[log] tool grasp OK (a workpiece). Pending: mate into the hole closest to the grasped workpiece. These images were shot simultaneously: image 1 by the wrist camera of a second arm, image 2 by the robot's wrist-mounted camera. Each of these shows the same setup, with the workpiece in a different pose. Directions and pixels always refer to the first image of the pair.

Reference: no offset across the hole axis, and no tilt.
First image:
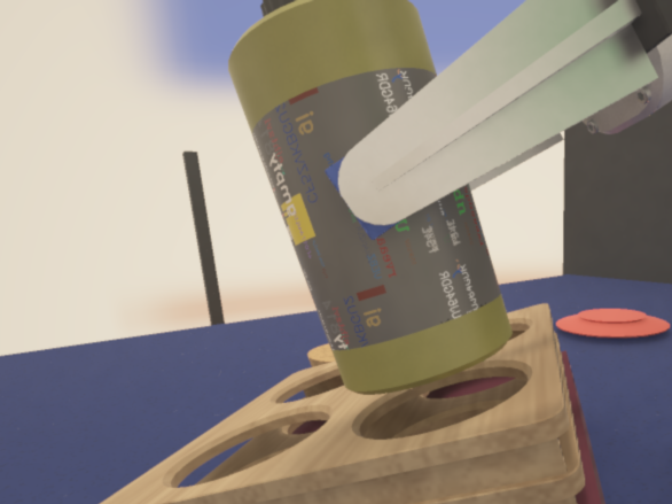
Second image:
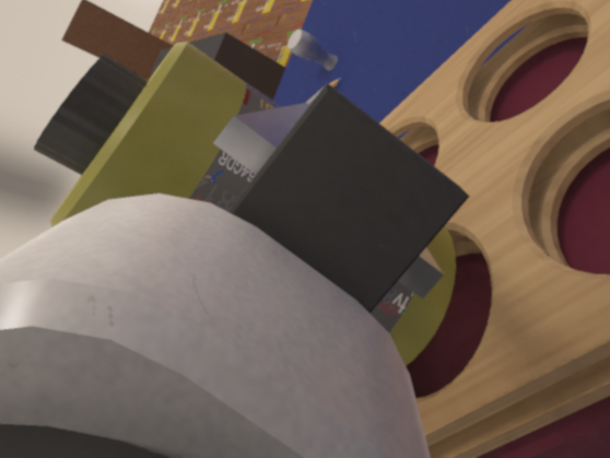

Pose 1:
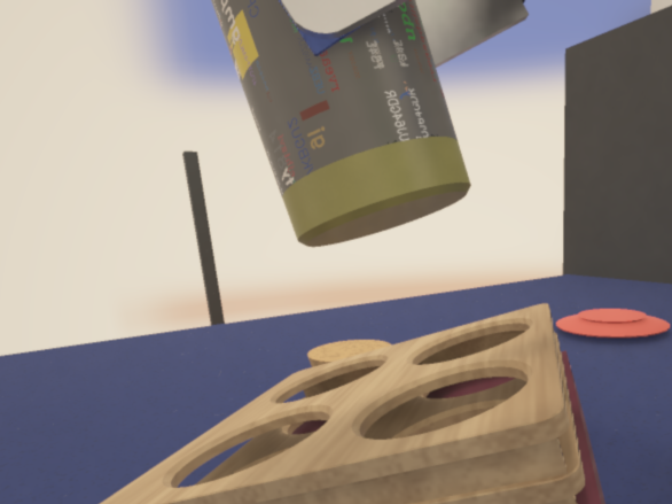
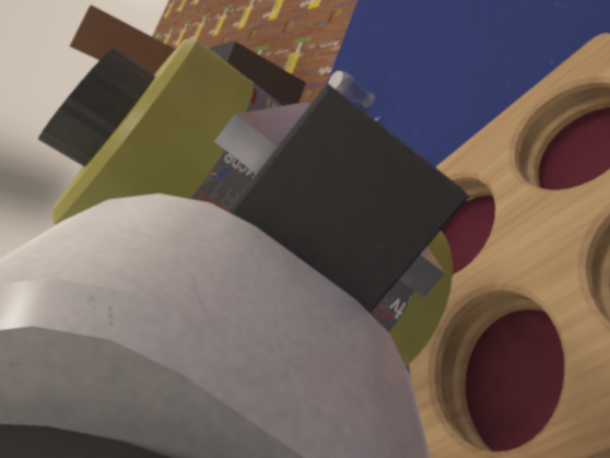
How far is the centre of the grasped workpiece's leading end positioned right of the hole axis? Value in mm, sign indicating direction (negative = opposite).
1
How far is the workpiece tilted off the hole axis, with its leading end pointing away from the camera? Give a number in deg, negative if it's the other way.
-3
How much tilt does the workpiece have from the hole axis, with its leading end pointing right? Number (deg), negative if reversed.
0
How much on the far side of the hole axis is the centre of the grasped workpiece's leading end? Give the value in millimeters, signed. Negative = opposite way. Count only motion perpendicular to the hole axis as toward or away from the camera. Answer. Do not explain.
3
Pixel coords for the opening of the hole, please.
(440,394)
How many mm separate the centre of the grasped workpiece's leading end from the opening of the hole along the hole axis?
59 mm

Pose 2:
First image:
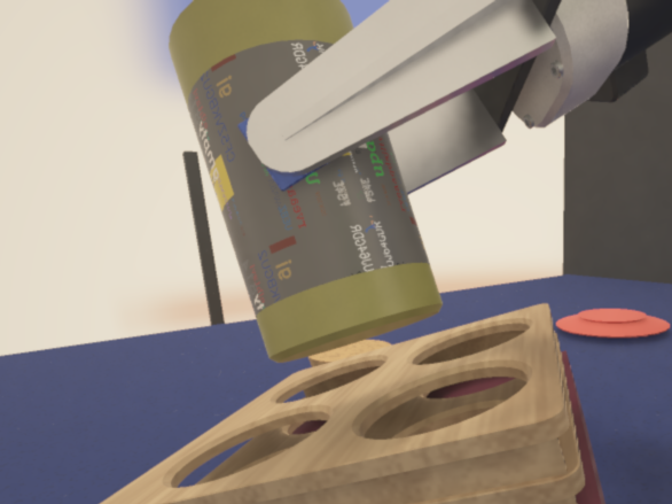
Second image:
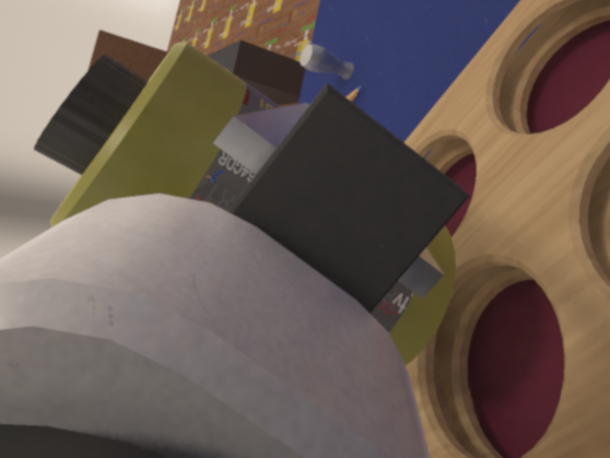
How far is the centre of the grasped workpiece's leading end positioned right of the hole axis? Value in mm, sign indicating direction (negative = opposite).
-19
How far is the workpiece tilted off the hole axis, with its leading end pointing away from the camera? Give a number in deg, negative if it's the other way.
-10
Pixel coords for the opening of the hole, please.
(440,394)
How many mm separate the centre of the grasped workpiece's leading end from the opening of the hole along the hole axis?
27 mm

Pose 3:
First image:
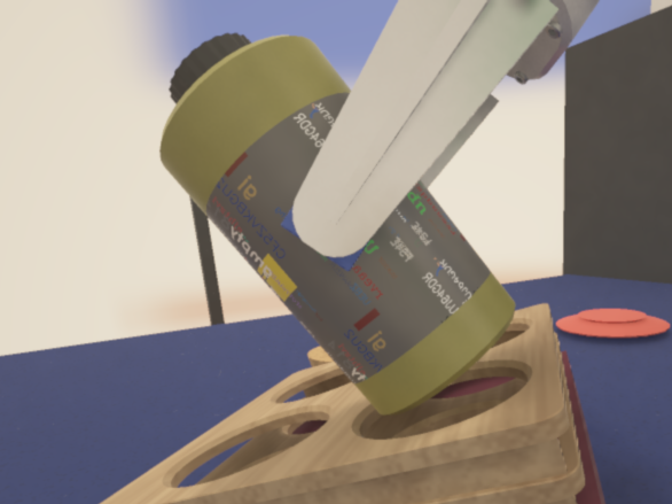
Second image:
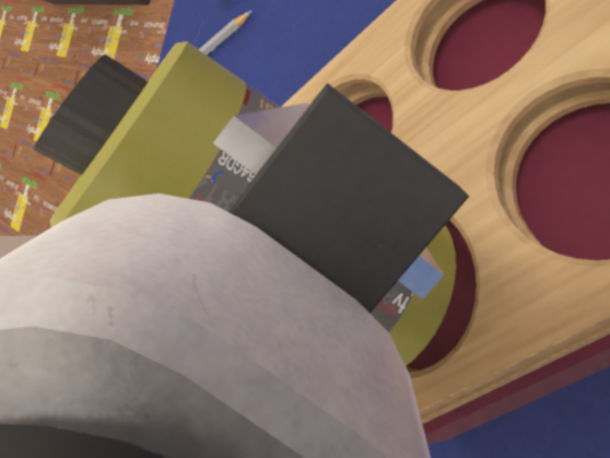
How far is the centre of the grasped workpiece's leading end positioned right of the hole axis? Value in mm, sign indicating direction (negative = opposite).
6
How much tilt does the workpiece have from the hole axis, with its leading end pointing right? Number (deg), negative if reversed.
21
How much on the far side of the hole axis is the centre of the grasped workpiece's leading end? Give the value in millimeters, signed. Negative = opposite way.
1
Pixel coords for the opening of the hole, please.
(440,394)
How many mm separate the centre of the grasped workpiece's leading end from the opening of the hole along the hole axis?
10 mm
